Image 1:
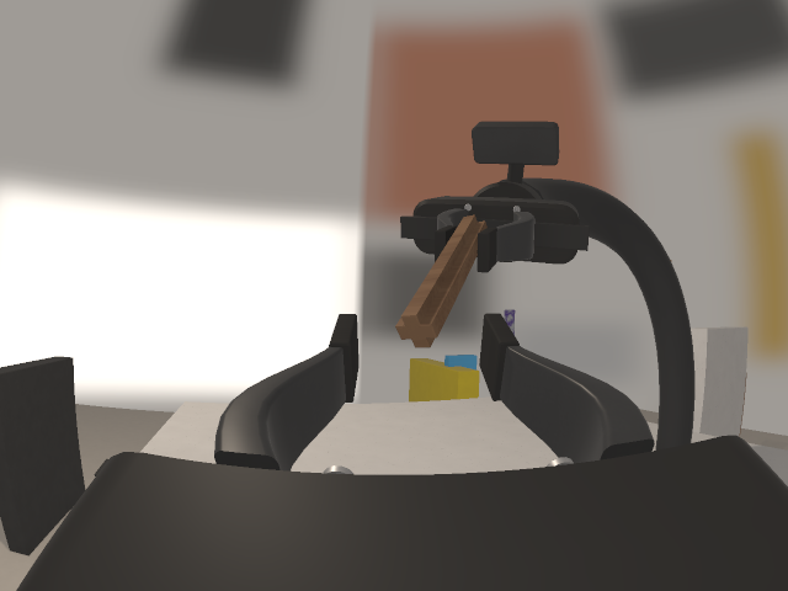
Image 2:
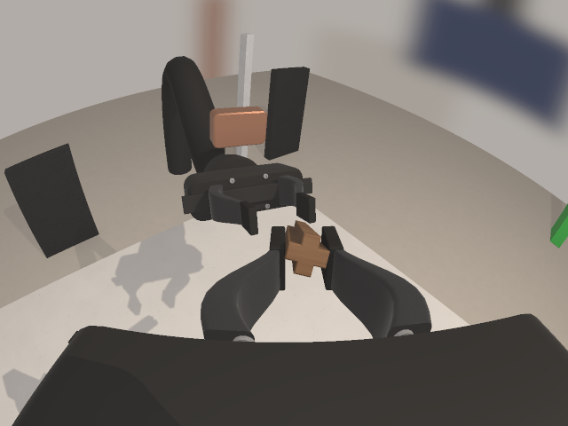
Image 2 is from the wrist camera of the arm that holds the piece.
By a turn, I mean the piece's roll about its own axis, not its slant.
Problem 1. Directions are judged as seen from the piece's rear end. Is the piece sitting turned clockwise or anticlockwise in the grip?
clockwise

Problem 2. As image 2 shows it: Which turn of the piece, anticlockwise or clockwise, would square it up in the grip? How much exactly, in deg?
14 degrees anticlockwise
